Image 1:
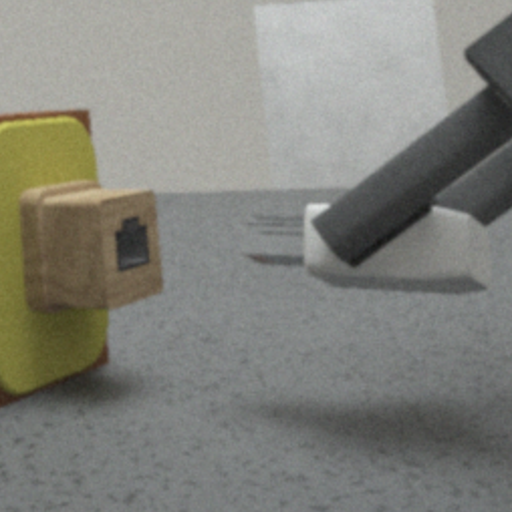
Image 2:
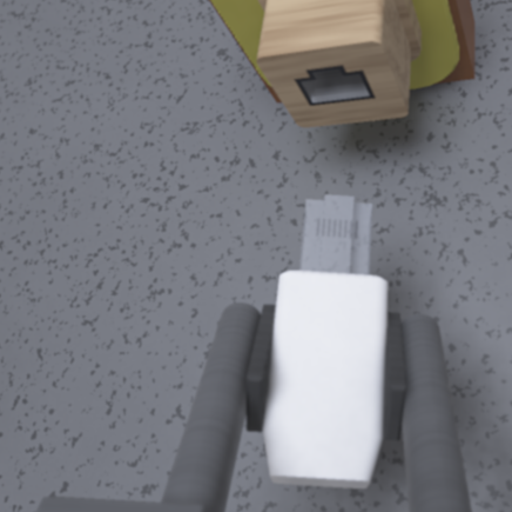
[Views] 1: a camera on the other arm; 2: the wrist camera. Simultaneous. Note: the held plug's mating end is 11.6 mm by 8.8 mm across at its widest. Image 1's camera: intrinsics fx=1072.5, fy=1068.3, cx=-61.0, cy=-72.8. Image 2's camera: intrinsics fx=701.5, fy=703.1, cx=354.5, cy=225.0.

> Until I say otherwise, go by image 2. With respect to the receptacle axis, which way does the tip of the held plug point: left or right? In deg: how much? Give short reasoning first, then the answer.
Tip at [338, 209]
30 mm back along its center line: [327, 375]
If it were straight, that would be at [322, 375]
The difference has a component of 4.6 px right
At about 6.24 px/mm, that's 4.6 / 6.24 = 0.7 mm
Its rear end leans asin(0.7 / 30) = 1° that way, so its tip points left
Answer: 1° left

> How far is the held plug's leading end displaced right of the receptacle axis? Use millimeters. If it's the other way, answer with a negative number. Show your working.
Tip at [338, 209], receptacle at [335, 88]
Gap along the axis ≈ 28.0 mm
Pushed straight in, it lands at [350, 81]
Its miss has a component of 14.7 px right
Scale that way ≈ 5.07 px/mm
Offset = 14.7 / 5.07 = 2.9 mm
Answer: 2.9

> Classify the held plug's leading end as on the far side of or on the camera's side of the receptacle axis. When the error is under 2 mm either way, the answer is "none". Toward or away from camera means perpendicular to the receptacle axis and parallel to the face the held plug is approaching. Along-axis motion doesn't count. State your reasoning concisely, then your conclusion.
Image 2: tip at [338, 209], receptacle at [335, 88]
Image 1: tip at [251, 243], receptacle at [132, 247]
Let g be the gap along the axis, d the offset away from image 2's camera, and s the offset to the right in image 2
s ≈ 2.9 mm
In image 2 it looks 20.9 mm out along the axis: 0.81 g + 0.59 d - 0.01 s = 20.9
In image 1 it looks -2.1 mm across the axis (down is positive): 0.98 d + 0.21 s = -2.1
Solving: g = 27.9 mm, d = -2.8 mm
Answer: camera's side

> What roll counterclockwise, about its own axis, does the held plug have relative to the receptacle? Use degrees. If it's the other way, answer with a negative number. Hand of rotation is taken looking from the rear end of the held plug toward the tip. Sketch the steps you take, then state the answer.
Across its tip, its midline runs from [306, 206] to [371, 211]
Matched to the receptacle, that would run from [308, 211] to [369, 206]
So it's rolled about 20° clockwise
Answer: -20
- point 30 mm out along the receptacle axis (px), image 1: [253, 253]
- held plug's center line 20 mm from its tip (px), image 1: [343, 247]
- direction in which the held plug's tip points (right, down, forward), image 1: [-0.77, 0.15, 0.62]
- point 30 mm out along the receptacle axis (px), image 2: [320, 224]
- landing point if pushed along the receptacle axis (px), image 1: [140, 238]
